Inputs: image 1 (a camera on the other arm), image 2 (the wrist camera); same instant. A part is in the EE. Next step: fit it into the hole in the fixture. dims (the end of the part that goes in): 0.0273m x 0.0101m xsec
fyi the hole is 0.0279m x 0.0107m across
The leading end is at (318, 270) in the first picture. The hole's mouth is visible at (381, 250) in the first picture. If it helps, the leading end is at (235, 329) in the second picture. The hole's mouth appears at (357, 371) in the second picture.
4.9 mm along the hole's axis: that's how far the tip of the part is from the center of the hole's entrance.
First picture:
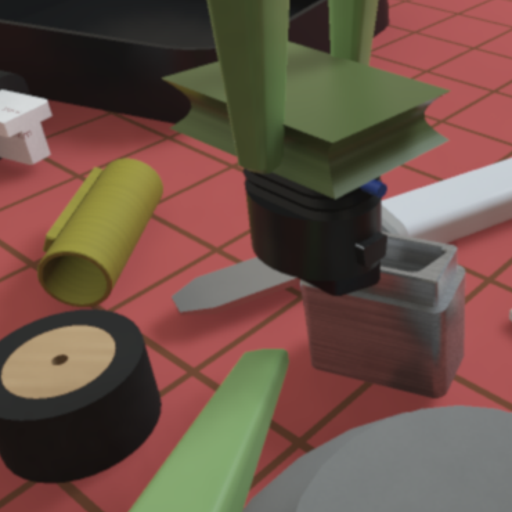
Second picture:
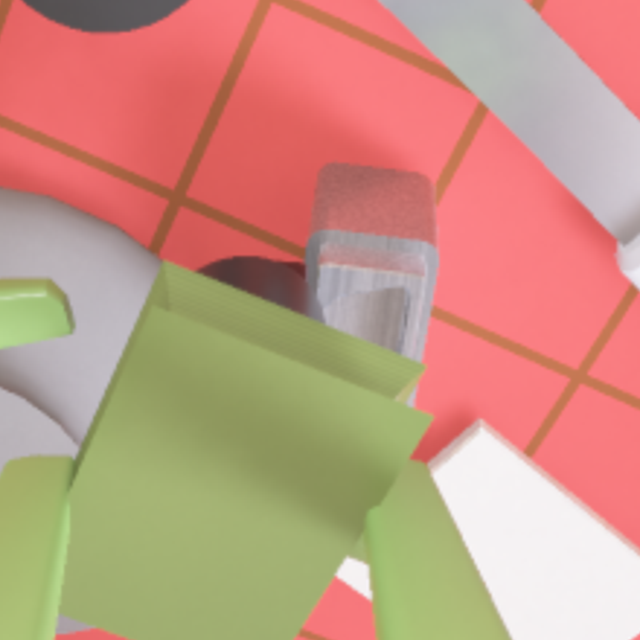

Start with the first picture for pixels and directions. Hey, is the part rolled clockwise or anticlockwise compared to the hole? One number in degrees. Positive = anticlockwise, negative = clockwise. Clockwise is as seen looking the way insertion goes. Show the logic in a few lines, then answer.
Across its leading end, its midline runs from (301, 280) to (334, 260)
Matched to the hole, that would run from (307, 282) to (328, 258)
So it's rolled about 18° clockwise
Answer: -18

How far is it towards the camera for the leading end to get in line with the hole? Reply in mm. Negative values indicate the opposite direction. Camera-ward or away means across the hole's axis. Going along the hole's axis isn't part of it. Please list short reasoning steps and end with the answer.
The first picture: leading end at (318, 270), hole at (381, 250)
The second picture: leading end at (235, 329), hole at (357, 371)
Let g be the gap along the axis, d the offset away from the first picture's camera, and s the offset to the right in the first picture
s ≈ -14.2 mm
In the first picture it looks -3.4 mm out along the axis: 0.82 g + 0.57 d + 0.03 s = -3.4
In the second picture it looks -16.9 mm across the axis (right is positive): 0.92 d + 0.39 s = -16.9
Solving: g = 5.0 mm, d = -12.3 mm
Answer: -12.3

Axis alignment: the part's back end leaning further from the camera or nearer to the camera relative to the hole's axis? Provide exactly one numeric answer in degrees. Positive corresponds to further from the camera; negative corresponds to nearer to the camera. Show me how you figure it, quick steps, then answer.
Leading end at (318, 270)
30 mm back along its center line: (310, 139)
If it were straight, that would be at (303, 143)
The difference has a component of 3.3 px further from the camera
At about 2.37 px/mm, that's 3.3 / 2.37 = 1.4 mm
Its back end leans asin(1.4 / 30) = 3° that way, so its leading end points nearer to the camera
Answer: 3

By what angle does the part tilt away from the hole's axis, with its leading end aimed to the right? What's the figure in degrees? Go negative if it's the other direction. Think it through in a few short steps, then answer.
Leading end at (318, 270)
30 mm back along its center line: (310, 139)
If it were straight, that would be at (303, 143)
The difference has a component of 7.0 px to the right
At about 5.33 px/mm, that's 7.0 / 5.33 = 1.3 mm
Its back end leans asin(1.3 / 30) = 2° that way, so its leading end points to the left
Answer: -2

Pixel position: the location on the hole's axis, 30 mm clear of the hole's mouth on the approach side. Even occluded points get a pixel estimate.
(374, 132)

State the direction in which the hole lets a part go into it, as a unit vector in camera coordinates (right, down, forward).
[-0.01, 0.83, 0.56]

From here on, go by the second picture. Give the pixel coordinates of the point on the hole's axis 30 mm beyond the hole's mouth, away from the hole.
(349, 495)

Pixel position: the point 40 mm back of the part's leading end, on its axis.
(214, 510)

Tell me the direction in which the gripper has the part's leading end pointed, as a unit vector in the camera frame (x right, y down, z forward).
[0.09, -0.45, 0.89]

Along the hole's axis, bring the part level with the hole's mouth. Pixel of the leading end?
(239, 312)

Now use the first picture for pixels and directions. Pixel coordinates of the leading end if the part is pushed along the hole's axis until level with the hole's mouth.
(320, 288)
